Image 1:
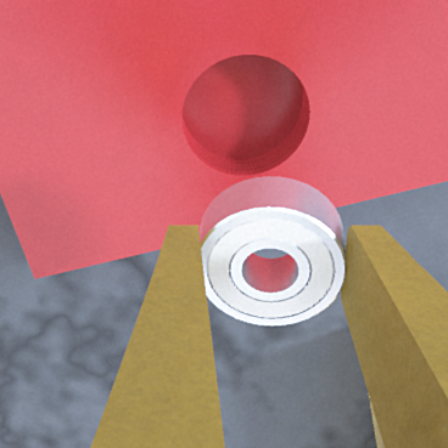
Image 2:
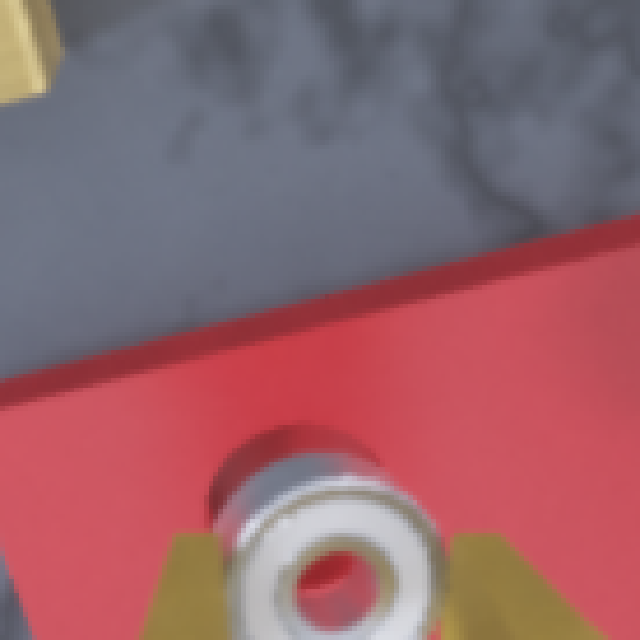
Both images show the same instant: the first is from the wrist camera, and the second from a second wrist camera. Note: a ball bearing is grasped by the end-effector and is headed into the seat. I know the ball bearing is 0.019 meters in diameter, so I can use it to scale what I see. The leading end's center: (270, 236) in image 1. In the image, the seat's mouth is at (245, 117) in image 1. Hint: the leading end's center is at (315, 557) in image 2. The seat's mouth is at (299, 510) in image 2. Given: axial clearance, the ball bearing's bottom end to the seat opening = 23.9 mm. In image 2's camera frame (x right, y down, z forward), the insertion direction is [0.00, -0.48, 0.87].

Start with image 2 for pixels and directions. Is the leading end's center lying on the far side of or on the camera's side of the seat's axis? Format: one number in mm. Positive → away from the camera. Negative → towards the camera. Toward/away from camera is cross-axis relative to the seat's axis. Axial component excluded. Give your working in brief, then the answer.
Image 2: leading end at (315, 557), seat at (299, 510)
Image 1: leading end at (270, 236), seat at (245, 117)
Let g be the gap along the axis, d the offset away from image 2's camera, and s the offset to the right in image 2
s ≈ 0.5 mm
In image 2 it looks 4.3 mm out along the axis: 0.48 g + 0.88 d = 4.3
In image 1 it looks 16.2 mm out along the axis: 0.36 g - 0.93 d - 0.06 s = 16.2
Solving: g = 24.0 mm, d = -8.2 mm
Answer: -8.2

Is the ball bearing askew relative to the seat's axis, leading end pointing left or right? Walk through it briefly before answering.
Leading end at (315, 557)
10 mm back along its center line: (345, 606)
If it were straight, that would be at (329, 621)
The difference has a component of 19.4 px right
At about 12.73 px/mm, that's 19.4 / 12.73 = 1.5 mm
Its rear end leans asin(1.5 / 10) = 9° that way, so its leading end points left
Answer: Left

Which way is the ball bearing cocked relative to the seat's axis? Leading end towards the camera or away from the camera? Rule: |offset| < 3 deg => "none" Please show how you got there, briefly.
Leading end at (315, 557)
10 mm back along its center line: (345, 606)
If it were straight, that would be at (329, 621)
The difference has a component of 10.3 px towards the camera
At about 10.66 px/mm, that's 10.3 / 10.66 = 1.0 mm
Its rear end leans asin(1.0 / 10) = 6° that way, so its leading end points away from the camera
Answer: Away
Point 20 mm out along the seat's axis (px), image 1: (260, 169)
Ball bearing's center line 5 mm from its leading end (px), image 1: (270, 259)
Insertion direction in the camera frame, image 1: [0.00, -0.47, 0.88]
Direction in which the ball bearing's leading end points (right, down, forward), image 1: [0.12, -0.57, 0.81]
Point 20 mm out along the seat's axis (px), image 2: (320, 612)
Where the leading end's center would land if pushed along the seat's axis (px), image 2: (289, 440)
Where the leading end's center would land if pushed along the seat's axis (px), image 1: (252, 165)

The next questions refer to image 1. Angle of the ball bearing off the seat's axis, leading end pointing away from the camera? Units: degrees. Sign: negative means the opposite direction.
-5

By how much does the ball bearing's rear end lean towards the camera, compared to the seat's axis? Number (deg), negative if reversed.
-5
